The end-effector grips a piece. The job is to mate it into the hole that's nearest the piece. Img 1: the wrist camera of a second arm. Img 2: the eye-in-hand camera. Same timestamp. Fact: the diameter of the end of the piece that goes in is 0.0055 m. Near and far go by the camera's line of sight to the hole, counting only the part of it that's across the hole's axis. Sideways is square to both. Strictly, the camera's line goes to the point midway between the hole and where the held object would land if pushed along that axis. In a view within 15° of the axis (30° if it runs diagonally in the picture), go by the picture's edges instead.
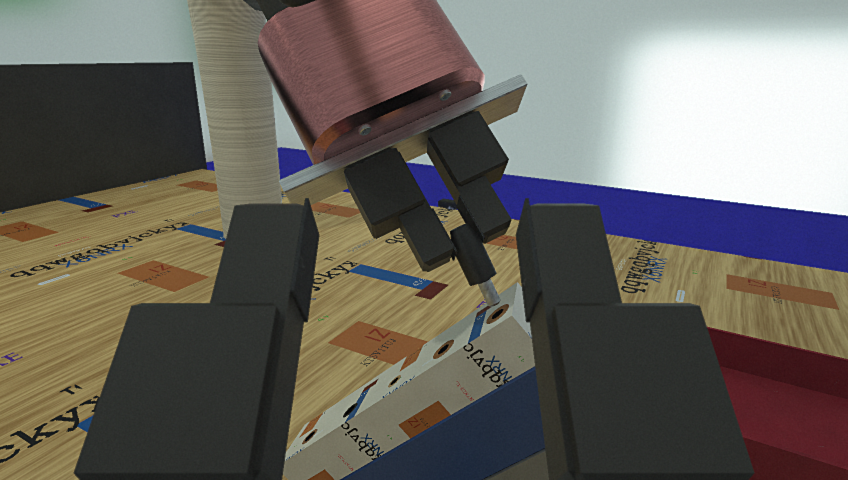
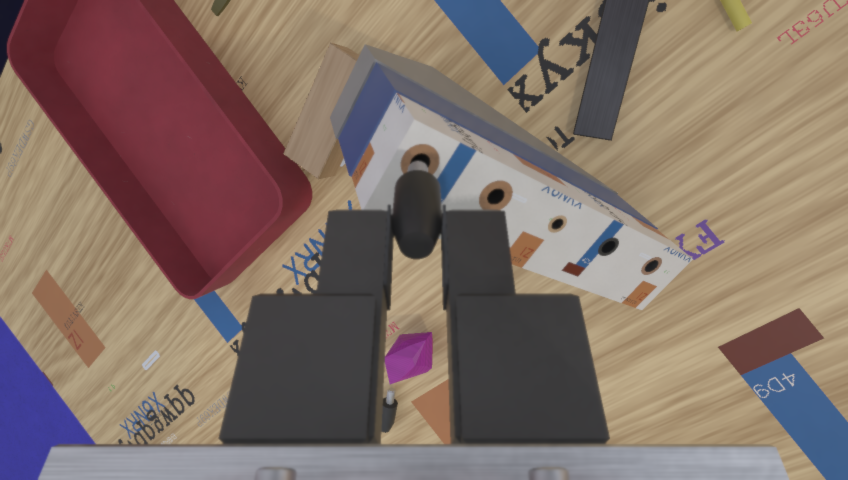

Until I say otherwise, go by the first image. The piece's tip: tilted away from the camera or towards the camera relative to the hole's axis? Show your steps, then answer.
If it were straight, the piece would be seen about 73° from end-on
It's seen about 78° from end-on
Its back end leans 78 - 73 = 5° away from the camera, so its tip points towards the camera
Answer: towards
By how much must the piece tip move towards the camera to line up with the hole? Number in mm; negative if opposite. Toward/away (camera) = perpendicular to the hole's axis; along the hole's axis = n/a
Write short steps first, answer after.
The first image: tip at (495, 304), hole at (497, 313)
The second image: tip at (417, 168), hole at (420, 162)
Let g be the gap along the axis, d the offset away from the first image's camera, and s the offset to the right in the first image
s ≈ 1.6 mm
In the first image it looks 3.4 mm out along the axis: 0.95 g + 0.3 d = 3.4
In the second image it looks -1.4 mm across the axis (right is positive): -0.6 d - 0.8 s = -1.4
Solving: g = 3.5 mm, d = 0.2 mm
Answer: 0.2
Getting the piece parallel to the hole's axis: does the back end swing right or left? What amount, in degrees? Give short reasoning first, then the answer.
Tip at (495, 304)
30 mm back along its center line: (462, 235)
If it were straight, that would be at (445, 246)
The difference has a component of 20.1 px right
At about 2.6 px/mm, that's 20.1 / 2.6 = 7.7 mm
Its back end leans asin(7.7 / 30) = 15° that way, so its tip points left
Answer: left, 15°
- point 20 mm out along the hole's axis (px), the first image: (465, 275)
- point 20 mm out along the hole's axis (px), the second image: (441, 199)
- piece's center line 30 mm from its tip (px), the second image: (416, 236)
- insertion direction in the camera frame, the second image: [-0.27, -0.58, 0.77]
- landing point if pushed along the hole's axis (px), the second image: (414, 163)
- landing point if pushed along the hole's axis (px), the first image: (500, 311)
